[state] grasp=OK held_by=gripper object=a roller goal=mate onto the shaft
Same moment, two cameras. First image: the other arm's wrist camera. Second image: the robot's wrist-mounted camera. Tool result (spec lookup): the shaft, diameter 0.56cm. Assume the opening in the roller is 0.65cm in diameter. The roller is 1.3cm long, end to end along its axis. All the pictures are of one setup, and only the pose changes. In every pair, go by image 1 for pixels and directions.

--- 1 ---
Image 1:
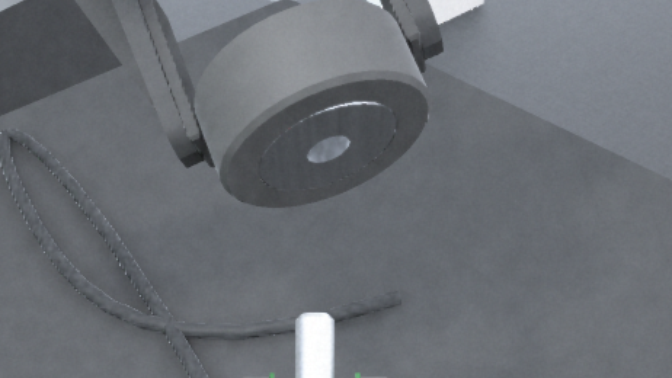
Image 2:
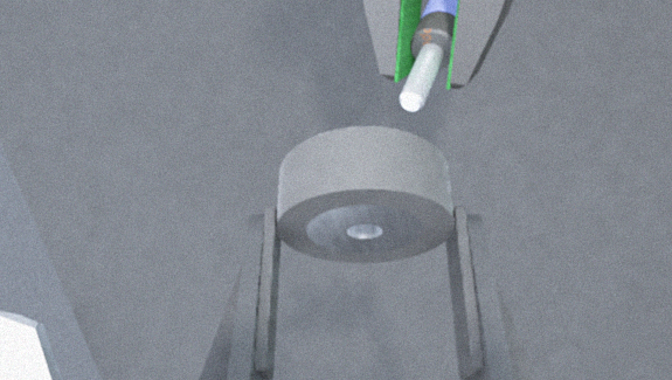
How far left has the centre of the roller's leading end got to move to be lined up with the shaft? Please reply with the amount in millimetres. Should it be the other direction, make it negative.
+2.0

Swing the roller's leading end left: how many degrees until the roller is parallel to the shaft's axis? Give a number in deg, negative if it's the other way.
+20

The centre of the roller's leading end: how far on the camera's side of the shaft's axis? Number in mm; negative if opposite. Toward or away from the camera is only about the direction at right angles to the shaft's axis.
+3.6

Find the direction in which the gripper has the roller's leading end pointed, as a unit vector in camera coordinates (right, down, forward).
[0.34, 0.90, -0.27]

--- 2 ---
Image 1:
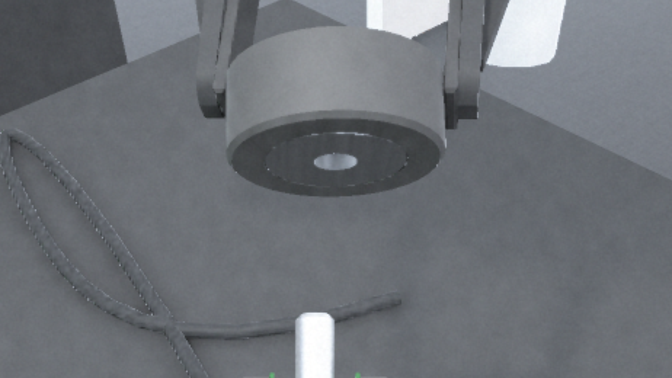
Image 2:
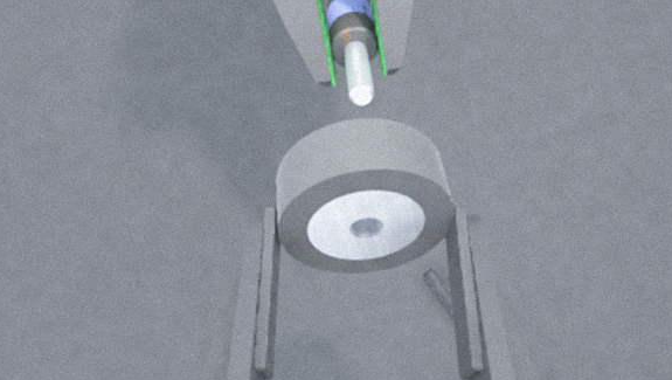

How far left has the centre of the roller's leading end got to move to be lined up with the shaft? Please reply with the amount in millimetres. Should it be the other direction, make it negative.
+3.1

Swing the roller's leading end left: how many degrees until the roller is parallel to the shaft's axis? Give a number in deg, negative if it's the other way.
+1

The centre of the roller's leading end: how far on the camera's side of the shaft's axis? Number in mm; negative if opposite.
-0.1

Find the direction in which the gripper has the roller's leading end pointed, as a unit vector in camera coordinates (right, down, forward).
[0.01, 0.99, -0.16]

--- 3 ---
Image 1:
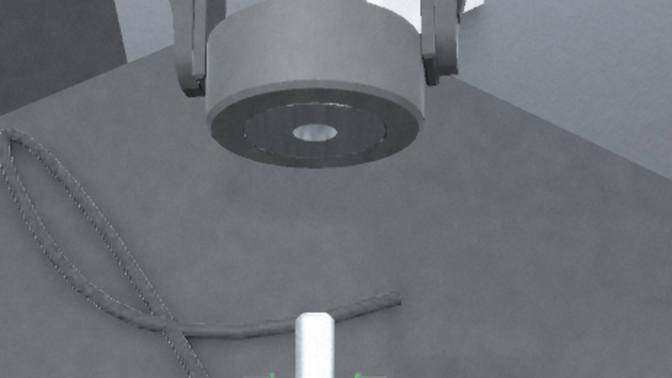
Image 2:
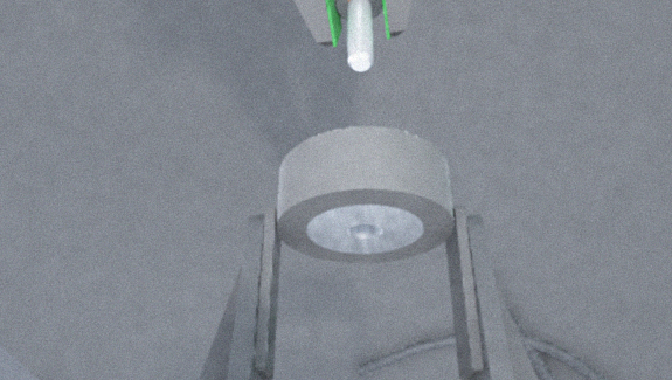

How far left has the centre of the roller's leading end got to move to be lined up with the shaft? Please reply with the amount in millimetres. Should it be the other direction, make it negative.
0.0

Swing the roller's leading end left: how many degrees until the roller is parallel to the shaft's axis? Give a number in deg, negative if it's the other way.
0

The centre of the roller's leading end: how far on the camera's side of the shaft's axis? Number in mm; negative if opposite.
0.0

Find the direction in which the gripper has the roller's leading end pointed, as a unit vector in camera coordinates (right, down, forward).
[0.00, 0.99, -0.13]

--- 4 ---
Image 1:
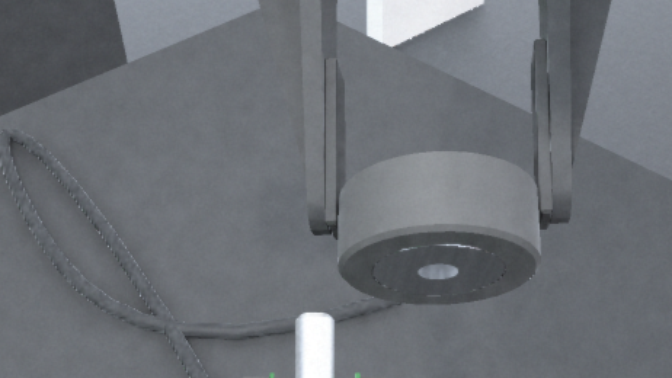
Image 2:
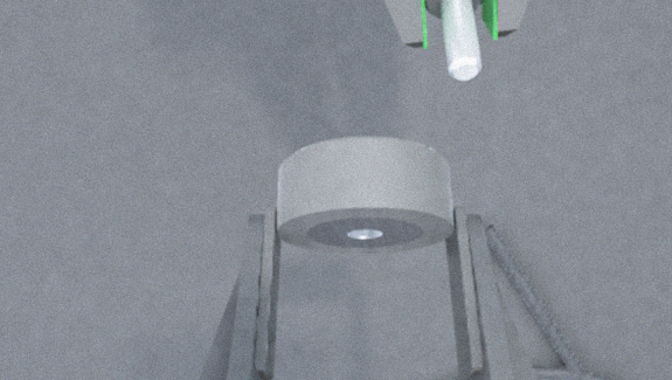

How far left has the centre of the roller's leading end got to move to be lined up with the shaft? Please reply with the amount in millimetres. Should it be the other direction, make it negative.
+18.8

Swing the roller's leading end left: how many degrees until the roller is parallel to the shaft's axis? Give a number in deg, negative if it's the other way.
-1

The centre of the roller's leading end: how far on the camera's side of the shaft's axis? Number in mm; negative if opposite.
-15.0

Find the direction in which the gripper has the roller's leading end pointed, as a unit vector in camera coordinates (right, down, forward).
[-0.02, 0.96, -0.29]
